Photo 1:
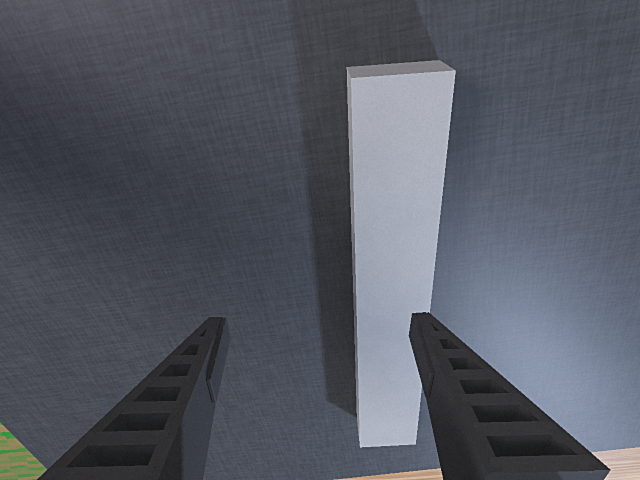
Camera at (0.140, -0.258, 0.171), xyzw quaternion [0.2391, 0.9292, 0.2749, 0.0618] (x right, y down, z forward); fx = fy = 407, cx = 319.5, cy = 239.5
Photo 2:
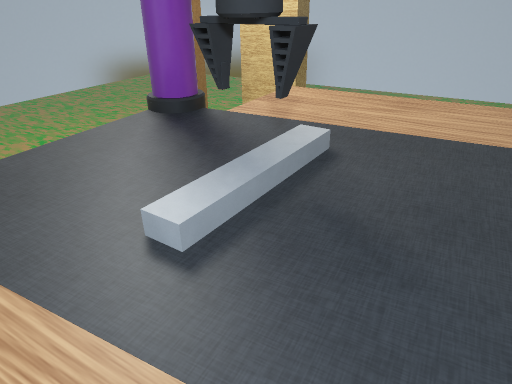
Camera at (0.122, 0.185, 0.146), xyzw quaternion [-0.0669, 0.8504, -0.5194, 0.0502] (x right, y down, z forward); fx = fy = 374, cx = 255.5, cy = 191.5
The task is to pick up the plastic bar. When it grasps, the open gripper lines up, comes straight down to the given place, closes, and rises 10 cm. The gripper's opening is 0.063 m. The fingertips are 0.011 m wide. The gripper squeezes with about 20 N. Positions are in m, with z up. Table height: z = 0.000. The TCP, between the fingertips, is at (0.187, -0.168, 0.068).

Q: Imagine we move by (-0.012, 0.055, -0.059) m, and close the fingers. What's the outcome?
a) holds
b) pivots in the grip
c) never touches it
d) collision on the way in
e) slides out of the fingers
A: a
